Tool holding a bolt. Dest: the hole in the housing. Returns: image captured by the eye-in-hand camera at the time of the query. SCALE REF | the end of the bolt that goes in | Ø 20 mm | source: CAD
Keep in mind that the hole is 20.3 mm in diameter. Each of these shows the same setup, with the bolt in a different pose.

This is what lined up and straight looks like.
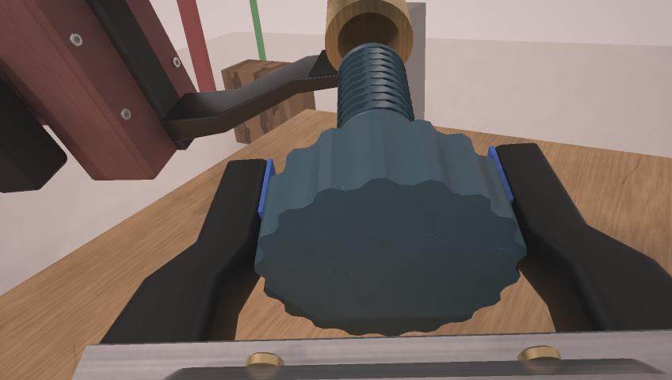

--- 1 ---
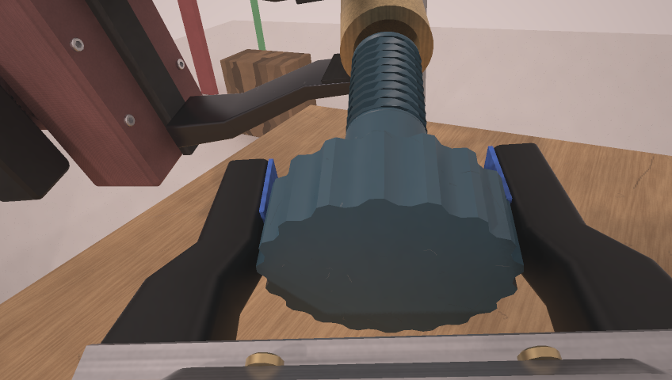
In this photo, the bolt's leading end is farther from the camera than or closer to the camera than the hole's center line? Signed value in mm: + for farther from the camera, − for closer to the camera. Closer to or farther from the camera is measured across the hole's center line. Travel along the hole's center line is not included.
-3
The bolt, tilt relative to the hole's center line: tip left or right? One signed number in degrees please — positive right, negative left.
+4
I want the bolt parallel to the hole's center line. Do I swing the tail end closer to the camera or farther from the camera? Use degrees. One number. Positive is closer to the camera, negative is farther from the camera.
+3
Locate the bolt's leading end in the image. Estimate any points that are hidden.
(385, 61)
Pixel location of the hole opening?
(386, 51)
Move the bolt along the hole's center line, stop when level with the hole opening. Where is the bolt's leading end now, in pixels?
(383, 43)
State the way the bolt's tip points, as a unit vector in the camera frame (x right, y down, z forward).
[0.08, -0.76, 0.64]

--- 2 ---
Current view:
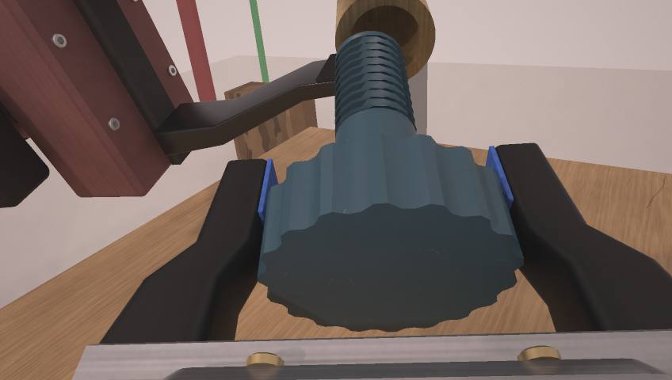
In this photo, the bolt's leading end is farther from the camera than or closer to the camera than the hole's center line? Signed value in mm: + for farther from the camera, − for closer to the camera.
+3
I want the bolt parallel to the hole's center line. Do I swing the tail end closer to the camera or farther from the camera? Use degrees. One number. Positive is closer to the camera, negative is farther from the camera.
+9
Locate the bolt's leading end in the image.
(368, 60)
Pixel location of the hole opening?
(384, 41)
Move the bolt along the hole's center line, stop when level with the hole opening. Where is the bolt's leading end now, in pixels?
(368, 55)
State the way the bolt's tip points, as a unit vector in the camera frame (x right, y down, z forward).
[0.00, -0.77, 0.64]

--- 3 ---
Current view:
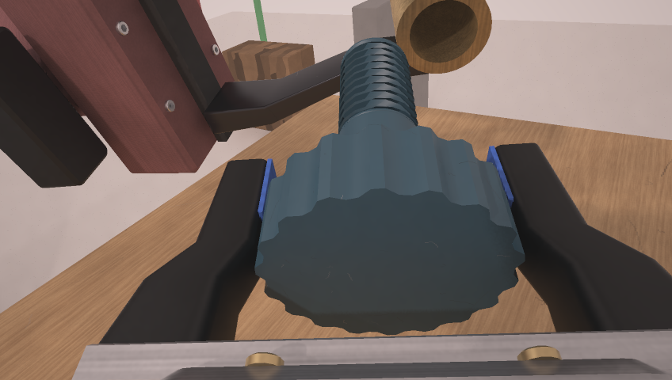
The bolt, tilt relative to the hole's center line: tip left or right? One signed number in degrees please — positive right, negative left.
+1
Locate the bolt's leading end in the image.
(374, 67)
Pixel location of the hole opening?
(443, 33)
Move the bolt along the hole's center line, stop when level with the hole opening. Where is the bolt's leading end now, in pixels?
(372, 44)
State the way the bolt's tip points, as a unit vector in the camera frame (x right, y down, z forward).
[0.03, -0.73, 0.68]

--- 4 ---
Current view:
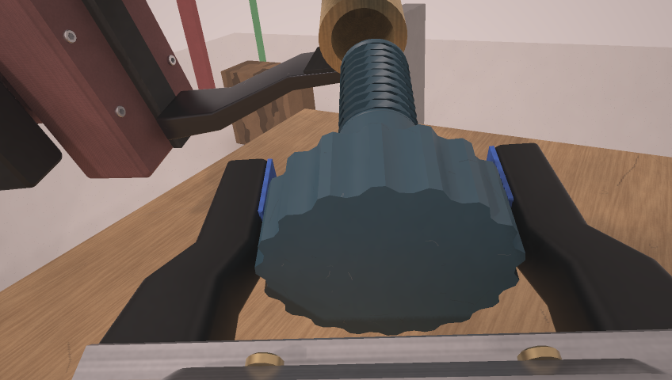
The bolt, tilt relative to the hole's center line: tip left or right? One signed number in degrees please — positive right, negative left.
+1
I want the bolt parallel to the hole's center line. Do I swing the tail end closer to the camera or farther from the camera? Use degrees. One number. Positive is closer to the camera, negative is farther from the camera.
+2
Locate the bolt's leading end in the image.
(373, 68)
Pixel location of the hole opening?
(362, 39)
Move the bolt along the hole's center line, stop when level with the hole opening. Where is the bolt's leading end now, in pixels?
(371, 38)
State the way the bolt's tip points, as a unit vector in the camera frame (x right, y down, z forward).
[0.03, -0.73, 0.68]

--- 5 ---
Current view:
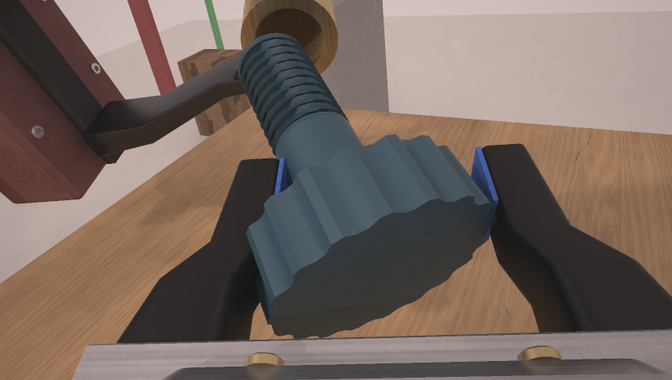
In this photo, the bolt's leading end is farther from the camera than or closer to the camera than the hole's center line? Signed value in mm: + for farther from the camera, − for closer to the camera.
+1
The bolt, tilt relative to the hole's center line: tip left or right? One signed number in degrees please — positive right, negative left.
-19
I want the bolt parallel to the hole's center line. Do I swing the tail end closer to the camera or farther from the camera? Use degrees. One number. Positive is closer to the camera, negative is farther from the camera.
+5
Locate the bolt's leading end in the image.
(270, 63)
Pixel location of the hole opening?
(289, 42)
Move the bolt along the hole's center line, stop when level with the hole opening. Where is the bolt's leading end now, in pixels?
(271, 45)
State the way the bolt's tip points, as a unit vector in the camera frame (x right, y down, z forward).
[-0.39, -0.74, 0.54]

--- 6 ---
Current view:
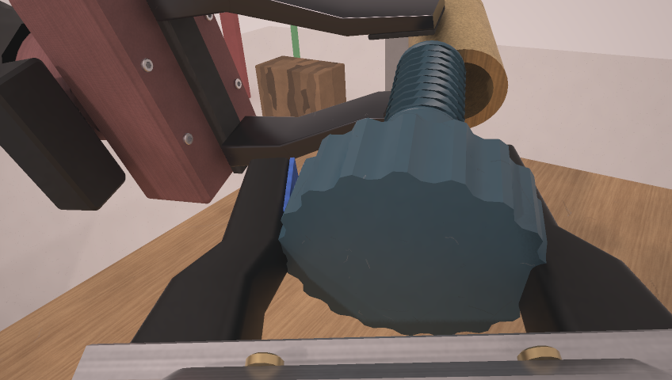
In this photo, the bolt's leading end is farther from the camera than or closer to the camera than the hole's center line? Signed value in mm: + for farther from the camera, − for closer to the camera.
-10
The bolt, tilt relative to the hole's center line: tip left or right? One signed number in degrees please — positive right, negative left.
+7
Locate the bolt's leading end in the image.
(430, 70)
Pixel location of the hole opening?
(458, 93)
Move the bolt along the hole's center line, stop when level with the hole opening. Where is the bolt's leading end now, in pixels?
(430, 68)
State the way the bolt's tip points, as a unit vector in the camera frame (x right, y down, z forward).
[0.22, -0.70, 0.68]

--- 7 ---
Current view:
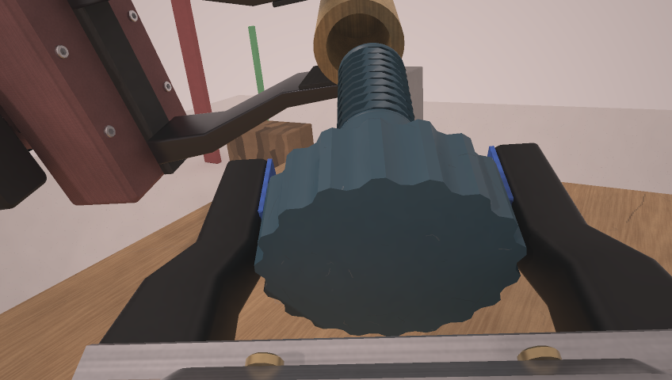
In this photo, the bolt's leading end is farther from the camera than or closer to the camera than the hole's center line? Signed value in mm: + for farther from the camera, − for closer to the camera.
+3
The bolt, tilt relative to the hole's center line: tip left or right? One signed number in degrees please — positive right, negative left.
+1
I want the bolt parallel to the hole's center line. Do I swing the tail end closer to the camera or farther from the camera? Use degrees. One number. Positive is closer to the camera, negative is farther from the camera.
+8
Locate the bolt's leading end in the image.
(371, 72)
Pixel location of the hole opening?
(358, 47)
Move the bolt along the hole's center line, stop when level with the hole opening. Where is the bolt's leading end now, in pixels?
(369, 56)
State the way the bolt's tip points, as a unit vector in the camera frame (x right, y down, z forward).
[0.02, -0.71, 0.71]
